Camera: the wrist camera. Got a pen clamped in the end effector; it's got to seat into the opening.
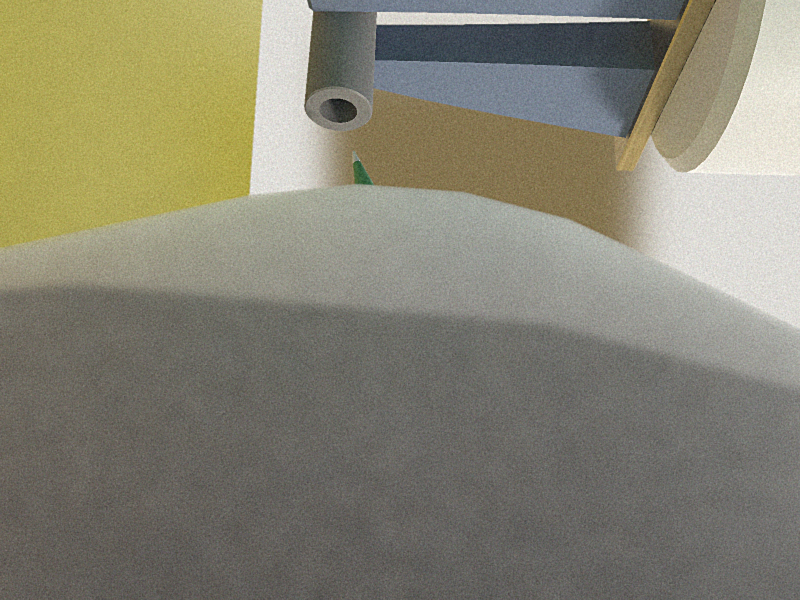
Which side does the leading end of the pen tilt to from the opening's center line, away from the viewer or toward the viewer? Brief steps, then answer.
Leading end at (353, 151)
10 mm back along its center line: (363, 183)
If it were straight, that would be at (351, 185)
The difference has a component of 1.4 px toward the viewer
At about 2.17 px/mm, that's 1.4 / 2.17 = 0.6 mm
Its back end leans asin(0.6 / 10) = 3° that way, so its leading end points away from the viewer
Final answer: away

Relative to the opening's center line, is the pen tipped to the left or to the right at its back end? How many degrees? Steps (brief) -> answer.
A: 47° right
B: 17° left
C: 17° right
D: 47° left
Leading end at (353, 151)
10 mm back along its center line: (363, 183)
If it were straight, that would be at (351, 185)
The difference has a component of 12.2 px to the right
At about 4.06 px/mm, that's 12.2 / 4.06 = 3.0 mm
Its back end leans asin(3.0 / 10) = 17° that way, so its leading end points to the left
Final answer: C

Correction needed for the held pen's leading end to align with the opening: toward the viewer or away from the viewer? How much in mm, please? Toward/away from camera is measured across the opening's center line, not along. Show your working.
Leading end at (353, 151), opening at (338, 110)
Gap along the axis ≈ 11.1 mm
Pushed straight in, it lands at (355, 115)
Its miss has a component of 3.3 px away from the viewer
Scale that way ≈ 2.47 px/mm
Offset = 3.3 / 2.47 = 1.3 mm
Final answer: toward, 1.3 mm

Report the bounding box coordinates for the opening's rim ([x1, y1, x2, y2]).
[319, 98, 357, 122]

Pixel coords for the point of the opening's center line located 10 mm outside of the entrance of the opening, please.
(335, 143)

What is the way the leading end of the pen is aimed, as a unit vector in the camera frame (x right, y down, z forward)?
[-0.29, -0.88, 0.38]
